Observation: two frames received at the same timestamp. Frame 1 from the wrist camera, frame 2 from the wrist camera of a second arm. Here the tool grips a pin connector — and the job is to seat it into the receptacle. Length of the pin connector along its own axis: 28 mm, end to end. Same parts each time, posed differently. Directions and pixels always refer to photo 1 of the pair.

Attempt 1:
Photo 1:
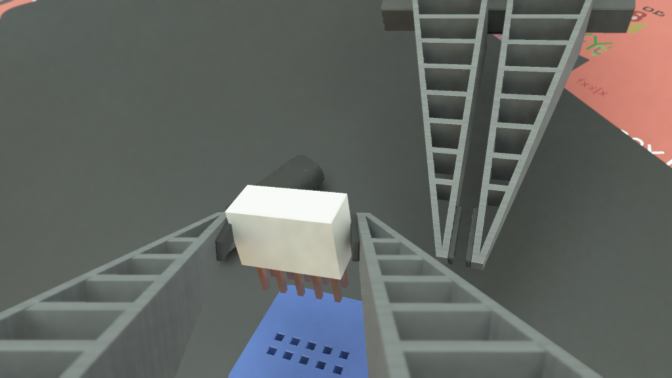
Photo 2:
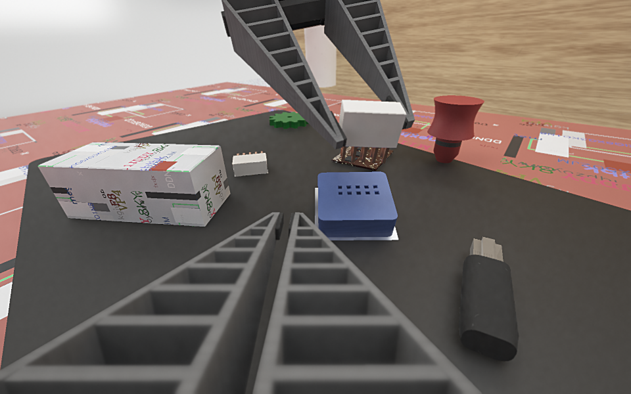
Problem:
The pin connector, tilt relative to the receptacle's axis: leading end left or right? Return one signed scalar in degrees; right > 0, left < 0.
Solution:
4
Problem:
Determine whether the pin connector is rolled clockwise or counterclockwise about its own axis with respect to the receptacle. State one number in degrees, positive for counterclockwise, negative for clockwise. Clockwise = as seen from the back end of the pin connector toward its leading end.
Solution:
1
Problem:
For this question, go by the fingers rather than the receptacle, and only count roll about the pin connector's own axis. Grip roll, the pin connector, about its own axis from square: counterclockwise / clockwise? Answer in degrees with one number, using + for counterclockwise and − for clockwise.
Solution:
-19
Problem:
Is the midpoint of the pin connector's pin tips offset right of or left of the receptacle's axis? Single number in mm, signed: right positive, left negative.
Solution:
1.8
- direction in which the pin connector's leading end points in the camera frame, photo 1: [0.13, 0.83, 0.55]

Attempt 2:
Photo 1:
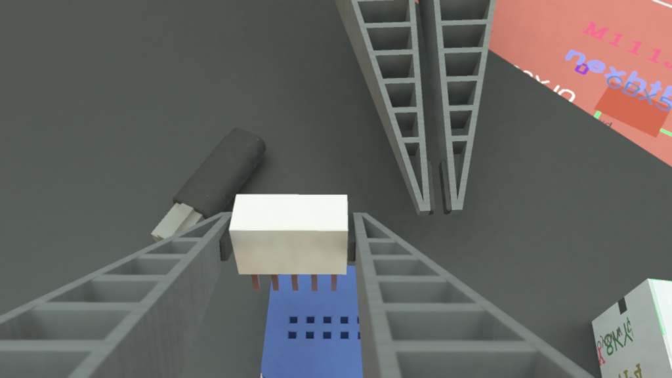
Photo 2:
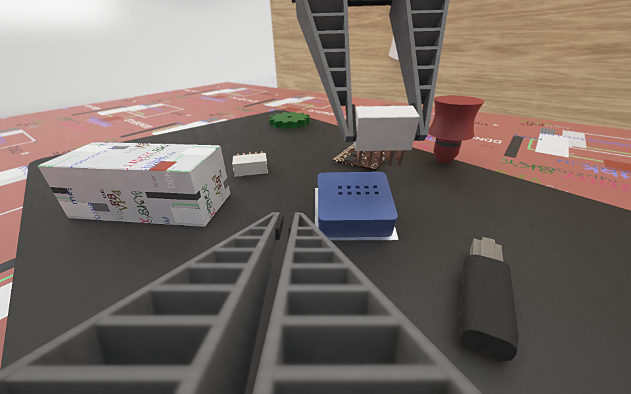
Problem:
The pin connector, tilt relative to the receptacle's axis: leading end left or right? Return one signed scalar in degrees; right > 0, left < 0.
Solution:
0
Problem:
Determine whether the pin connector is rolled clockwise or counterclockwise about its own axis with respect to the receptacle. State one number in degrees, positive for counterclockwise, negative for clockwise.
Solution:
0
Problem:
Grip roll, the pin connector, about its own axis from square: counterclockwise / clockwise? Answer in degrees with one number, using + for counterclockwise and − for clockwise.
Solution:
0
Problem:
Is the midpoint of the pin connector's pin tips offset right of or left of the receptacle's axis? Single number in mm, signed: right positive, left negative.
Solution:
-8.2
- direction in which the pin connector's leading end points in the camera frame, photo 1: [-0.01, 0.71, 0.70]
